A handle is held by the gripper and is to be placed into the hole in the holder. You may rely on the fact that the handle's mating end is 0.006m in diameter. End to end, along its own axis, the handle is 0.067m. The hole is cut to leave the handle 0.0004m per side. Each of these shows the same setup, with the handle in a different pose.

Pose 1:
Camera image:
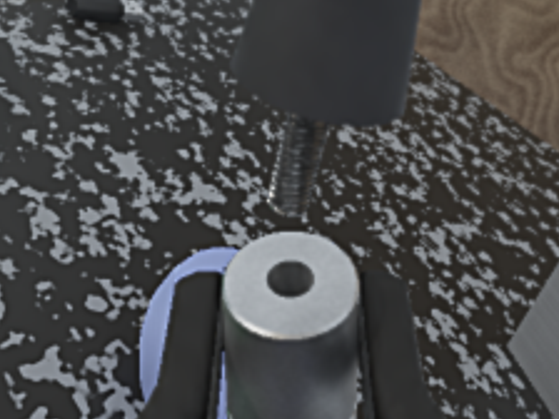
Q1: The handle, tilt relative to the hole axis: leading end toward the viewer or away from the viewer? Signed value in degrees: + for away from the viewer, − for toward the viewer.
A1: -6.9

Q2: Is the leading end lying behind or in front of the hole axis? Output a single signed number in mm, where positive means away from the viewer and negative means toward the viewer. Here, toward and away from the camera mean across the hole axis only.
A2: 0

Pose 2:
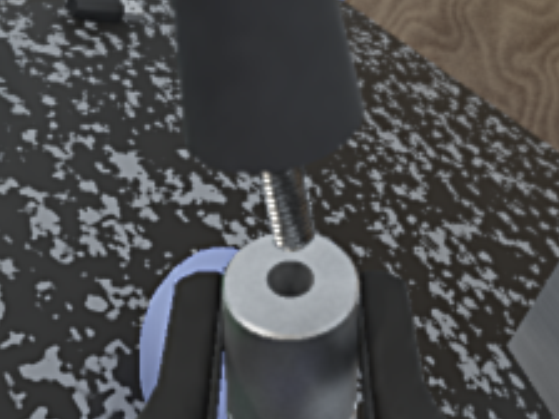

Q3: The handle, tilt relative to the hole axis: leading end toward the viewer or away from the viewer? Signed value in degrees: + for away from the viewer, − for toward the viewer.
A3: -2.2

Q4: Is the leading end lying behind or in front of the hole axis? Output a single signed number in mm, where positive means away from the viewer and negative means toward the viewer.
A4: -2

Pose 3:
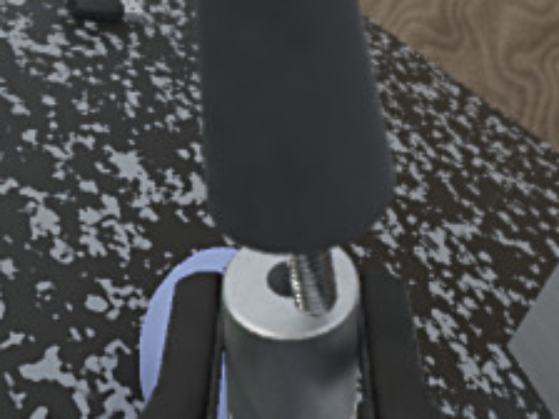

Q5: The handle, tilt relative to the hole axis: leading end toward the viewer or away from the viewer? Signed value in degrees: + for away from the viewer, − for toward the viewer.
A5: +1.5

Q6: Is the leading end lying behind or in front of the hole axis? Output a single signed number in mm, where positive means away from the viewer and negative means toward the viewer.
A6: -6

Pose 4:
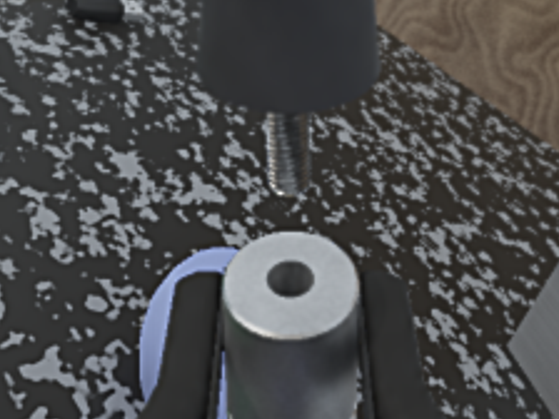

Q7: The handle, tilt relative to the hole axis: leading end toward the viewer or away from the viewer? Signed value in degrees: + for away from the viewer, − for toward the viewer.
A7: 0.0

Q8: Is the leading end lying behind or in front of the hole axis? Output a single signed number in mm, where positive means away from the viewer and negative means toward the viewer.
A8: 0

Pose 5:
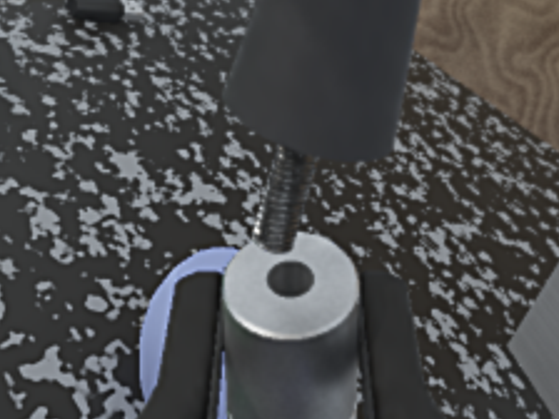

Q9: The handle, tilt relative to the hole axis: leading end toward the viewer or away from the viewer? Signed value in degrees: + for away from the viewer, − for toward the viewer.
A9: -10.2

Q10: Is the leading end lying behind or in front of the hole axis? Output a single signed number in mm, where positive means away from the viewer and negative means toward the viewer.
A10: -2
